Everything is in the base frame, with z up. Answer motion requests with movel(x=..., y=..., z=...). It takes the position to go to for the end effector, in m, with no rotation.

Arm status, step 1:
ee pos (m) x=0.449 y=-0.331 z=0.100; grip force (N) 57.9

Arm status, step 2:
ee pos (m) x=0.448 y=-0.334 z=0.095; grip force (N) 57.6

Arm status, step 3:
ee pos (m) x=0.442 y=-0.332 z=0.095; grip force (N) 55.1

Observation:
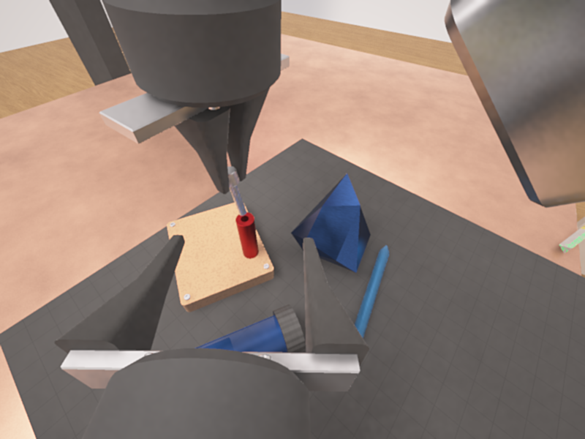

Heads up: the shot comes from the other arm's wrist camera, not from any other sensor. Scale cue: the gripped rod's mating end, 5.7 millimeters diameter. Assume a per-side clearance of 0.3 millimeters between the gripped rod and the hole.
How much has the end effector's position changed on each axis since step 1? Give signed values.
x=-0.007 y=-0.001 z=-0.005

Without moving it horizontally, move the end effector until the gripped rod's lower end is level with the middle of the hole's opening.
movel(x=0.442, y=-0.332, z=0.088)

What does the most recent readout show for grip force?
55.1 N
